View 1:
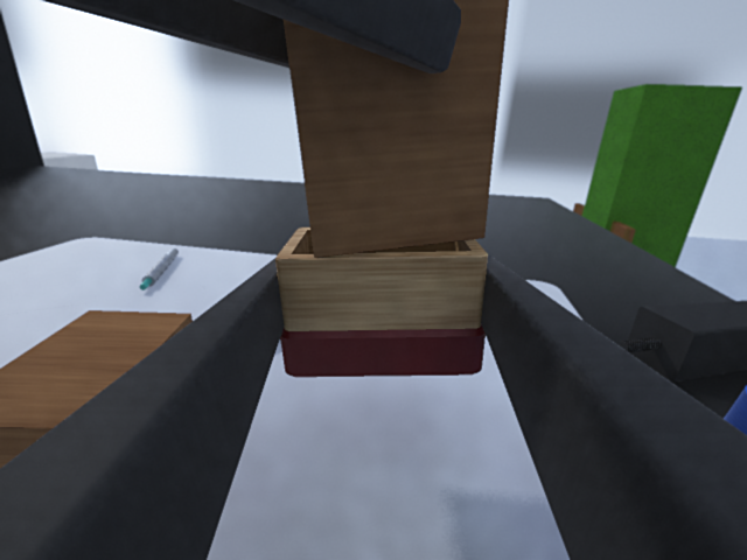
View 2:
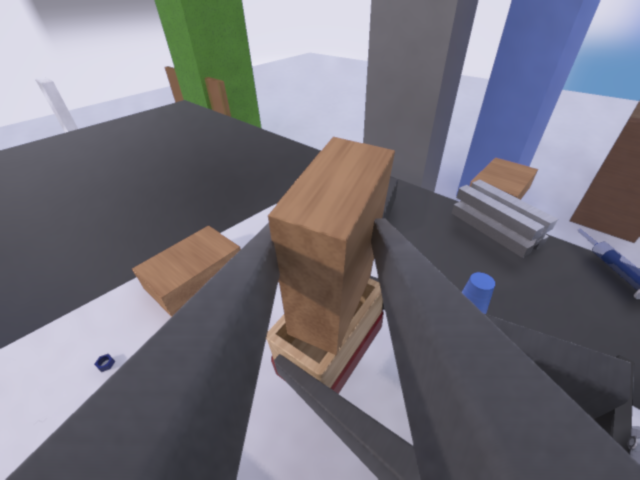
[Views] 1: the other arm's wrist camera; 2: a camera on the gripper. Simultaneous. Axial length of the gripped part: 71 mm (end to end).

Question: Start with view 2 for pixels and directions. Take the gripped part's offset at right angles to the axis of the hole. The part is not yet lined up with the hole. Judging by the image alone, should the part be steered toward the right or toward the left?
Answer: Toward the left
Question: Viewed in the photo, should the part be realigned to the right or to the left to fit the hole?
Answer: Left
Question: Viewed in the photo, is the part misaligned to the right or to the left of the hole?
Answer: Right
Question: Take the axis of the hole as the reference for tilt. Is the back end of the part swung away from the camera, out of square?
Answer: No
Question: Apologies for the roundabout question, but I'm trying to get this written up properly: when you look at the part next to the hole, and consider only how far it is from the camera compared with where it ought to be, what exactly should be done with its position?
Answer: Move it closer to the camera
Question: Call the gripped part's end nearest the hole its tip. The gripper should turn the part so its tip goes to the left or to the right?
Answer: So the tip goes to the right.
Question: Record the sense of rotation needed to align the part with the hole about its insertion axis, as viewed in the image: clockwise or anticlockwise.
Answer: clockwise
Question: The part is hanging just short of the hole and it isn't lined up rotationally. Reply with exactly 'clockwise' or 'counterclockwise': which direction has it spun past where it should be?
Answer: counterclockwise
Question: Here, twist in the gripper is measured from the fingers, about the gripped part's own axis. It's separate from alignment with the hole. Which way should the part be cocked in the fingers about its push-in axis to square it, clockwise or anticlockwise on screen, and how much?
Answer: anticlockwise, 23°
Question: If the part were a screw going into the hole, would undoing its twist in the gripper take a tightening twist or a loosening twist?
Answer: It would take a loosening twist of 23 degrees.
